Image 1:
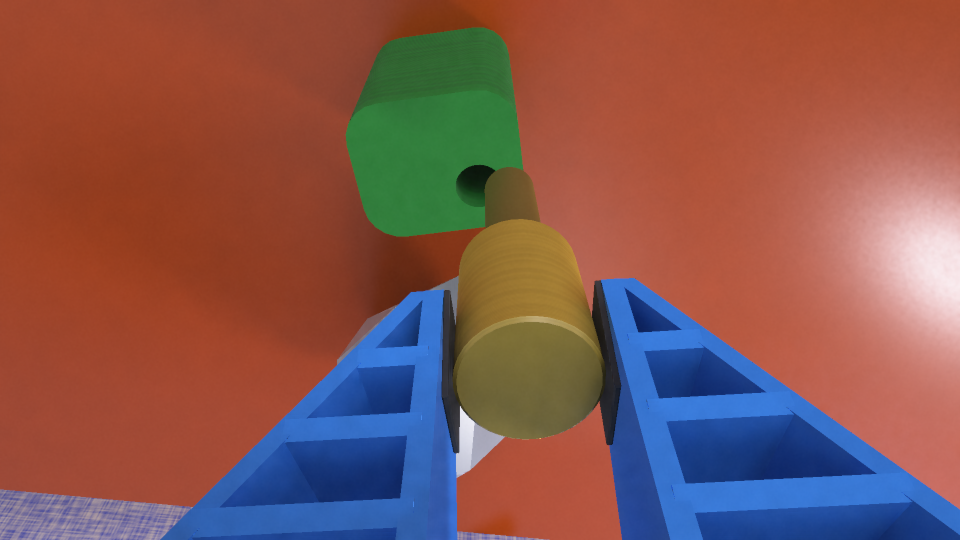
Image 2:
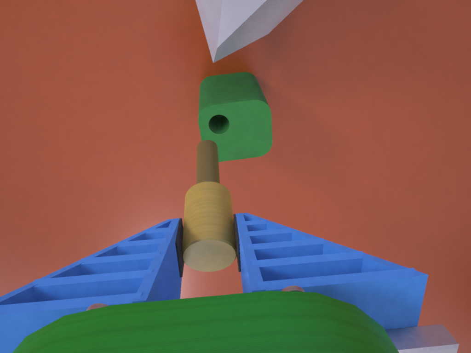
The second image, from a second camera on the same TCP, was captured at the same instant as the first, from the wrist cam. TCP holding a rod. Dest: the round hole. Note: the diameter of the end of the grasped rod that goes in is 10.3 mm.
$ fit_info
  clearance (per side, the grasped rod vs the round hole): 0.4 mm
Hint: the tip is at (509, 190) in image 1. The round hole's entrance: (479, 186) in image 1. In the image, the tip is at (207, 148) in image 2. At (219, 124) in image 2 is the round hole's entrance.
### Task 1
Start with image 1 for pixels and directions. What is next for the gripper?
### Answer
Tilt the rod's back end 6° to the far side, pivoting on its tip. Move the rod 6.6 mm left and 6.1 mm to the far side. Then slide it straight in.
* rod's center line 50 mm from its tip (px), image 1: (522, 318)
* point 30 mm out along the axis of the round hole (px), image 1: (479, 257)
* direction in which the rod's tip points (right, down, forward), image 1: [0.00, -0.47, 0.88]
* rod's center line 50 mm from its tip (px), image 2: (208, 223)
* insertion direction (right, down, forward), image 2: [-0.08, -0.55, 0.83]
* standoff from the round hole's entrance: 14.4 mm
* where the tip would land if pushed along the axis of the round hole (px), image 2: (207, 135)
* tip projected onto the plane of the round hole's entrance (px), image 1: (506, 161)
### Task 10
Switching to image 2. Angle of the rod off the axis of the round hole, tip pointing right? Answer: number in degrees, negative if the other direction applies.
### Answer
0
